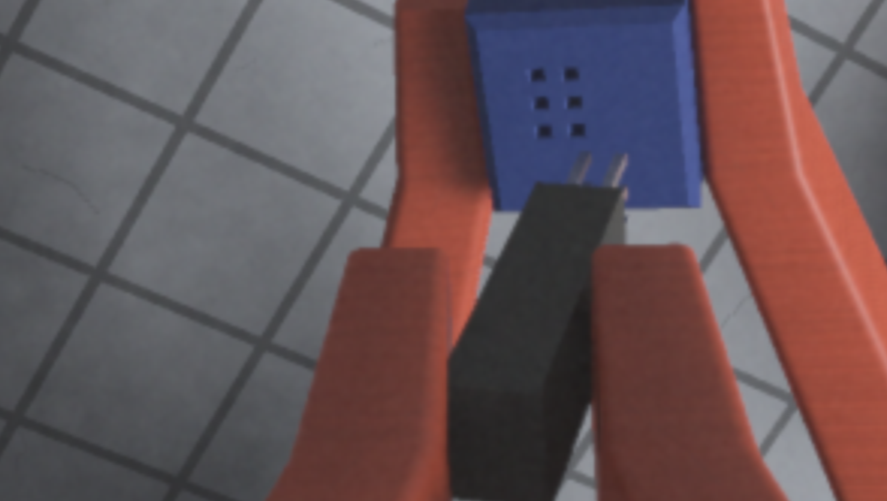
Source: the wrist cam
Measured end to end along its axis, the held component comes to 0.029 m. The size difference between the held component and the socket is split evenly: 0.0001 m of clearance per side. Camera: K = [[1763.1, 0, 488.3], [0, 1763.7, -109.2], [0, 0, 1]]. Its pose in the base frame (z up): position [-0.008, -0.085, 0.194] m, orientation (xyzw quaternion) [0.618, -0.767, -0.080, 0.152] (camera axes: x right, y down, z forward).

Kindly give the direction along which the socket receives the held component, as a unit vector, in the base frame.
[0.10, -0.27, -0.96]

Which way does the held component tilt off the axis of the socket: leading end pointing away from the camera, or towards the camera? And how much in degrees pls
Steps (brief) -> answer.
If it were straight, the held component would be seen about 36° from end-on
It's seen about 33° from end-on
Its tail end leans 36 - 33 = 3° towards the camera, so its leading end points away from the camera
Final answer: 3° away

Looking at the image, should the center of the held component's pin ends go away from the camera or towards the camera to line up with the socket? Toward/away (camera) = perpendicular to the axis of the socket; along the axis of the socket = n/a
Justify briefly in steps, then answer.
Leading end at (605, 187), socket at (556, 103)
Gap along the axis ≈ 7.3 mm
Pushed straight in, it lands at (611, 130)
Its miss has a component of 19.0 px away from the camera
Scale that way ≈ 11.03 px/mm
Offset = 19.0 / 11.03 = 1.7 mm
Final answer: Towards

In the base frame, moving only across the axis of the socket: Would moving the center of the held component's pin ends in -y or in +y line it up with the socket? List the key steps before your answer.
Move right ≈ -4.3 mm, along [-0.28, -0.93, 0.24]
Move away from the camera ≈ -1.7 mm, along [-0.95, 0.25, -0.17]
y: -4.3 × -0.93 + -1.7 × 0.25 = 3.6 mm
Final answer: +y

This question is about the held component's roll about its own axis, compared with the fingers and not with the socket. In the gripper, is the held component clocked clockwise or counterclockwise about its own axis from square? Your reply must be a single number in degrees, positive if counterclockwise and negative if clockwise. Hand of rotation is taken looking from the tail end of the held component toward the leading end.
3

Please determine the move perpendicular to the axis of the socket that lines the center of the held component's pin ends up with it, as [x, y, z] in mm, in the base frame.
[2.9, 3.6, -0.7]

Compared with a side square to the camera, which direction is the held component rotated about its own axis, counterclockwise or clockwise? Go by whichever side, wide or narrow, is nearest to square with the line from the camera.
Counterclockwise

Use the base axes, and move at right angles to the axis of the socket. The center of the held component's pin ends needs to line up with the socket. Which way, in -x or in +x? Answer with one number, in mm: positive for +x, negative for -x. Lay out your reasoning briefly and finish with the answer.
Move right ≈ -4.3 mm, along [-0.28, -0.93, 0.24]
Move away from the camera ≈ -1.7 mm, along [-0.95, 0.25, -0.17]
x: -4.3 × -0.28 + -1.7 × -0.95 = 2.8 mm
Final answer: 2.8

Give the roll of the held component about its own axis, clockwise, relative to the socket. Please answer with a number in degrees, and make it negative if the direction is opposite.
1
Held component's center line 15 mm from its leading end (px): (554, 306)
